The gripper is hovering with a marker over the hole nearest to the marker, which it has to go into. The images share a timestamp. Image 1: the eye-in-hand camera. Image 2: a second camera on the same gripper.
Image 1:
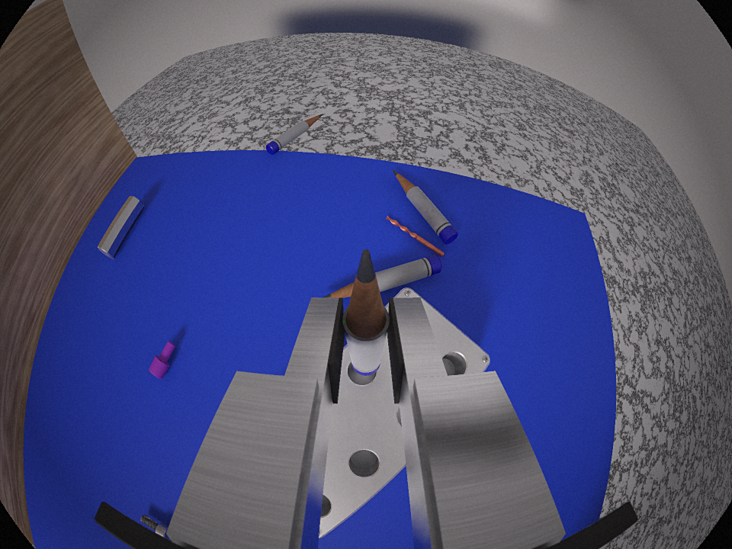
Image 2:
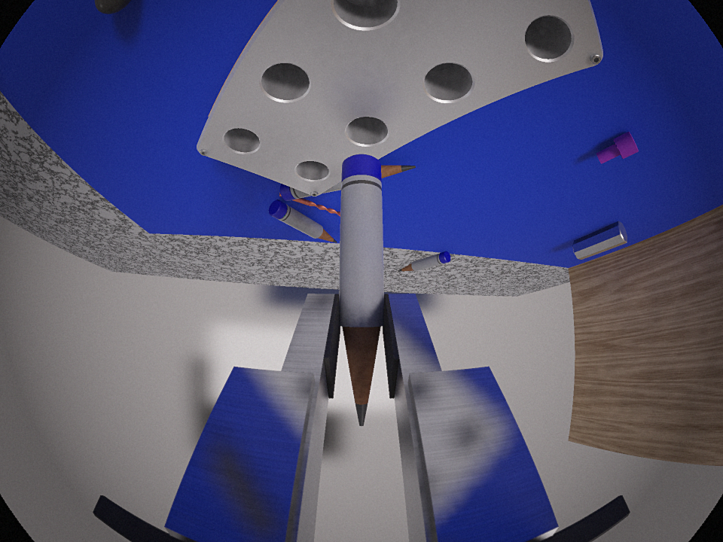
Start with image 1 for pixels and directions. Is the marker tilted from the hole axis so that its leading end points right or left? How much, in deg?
1° right

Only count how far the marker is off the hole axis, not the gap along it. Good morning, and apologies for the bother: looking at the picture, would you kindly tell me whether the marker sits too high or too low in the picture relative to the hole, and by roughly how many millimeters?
Too high, by 3.3 mm

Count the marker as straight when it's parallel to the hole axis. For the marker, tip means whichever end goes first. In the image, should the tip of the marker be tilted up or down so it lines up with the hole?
up

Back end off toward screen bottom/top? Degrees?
Toward screen top, 5°
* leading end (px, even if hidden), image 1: (365, 362)
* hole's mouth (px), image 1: (362, 370)
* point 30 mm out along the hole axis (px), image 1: (362, 364)
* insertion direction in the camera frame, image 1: [-0.02, 0.46, 0.89]
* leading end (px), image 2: (361, 163)
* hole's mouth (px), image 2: (367, 132)
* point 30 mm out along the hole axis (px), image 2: (366, 185)
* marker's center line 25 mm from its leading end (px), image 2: (361, 215)
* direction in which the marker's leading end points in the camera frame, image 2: [0.00, -0.99, 0.17]
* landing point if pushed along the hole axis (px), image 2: (362, 137)
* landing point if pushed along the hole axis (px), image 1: (365, 365)
